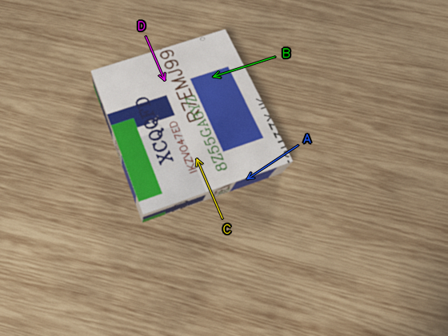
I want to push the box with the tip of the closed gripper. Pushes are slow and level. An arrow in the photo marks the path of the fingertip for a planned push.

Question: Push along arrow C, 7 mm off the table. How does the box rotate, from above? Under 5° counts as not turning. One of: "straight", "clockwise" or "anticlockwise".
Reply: straight
